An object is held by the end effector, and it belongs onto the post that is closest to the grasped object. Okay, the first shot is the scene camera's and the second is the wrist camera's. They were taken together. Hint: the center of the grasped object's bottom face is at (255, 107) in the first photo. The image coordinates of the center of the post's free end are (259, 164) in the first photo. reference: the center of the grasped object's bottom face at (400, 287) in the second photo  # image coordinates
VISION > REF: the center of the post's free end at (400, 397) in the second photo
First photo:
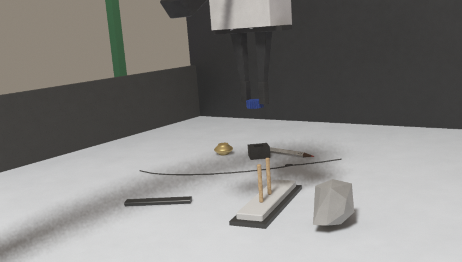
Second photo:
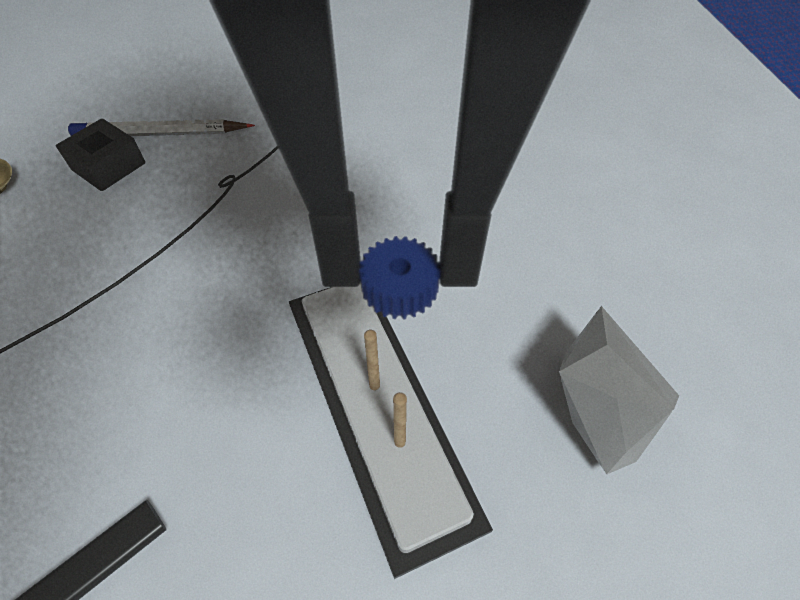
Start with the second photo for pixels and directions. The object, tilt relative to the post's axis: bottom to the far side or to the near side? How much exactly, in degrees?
0 degrees
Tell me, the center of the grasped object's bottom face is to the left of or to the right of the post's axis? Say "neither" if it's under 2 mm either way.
neither
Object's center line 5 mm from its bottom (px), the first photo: (255, 103)
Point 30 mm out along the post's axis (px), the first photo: (257, 141)
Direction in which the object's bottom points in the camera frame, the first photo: [0.07, 0.98, 0.20]
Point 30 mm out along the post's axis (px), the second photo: (400, 361)
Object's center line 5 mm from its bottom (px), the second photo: (400, 276)
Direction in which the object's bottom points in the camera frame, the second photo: [0.00, 0.57, 0.82]
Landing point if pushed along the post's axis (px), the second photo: (400, 397)
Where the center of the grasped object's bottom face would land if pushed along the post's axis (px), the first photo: (259, 164)
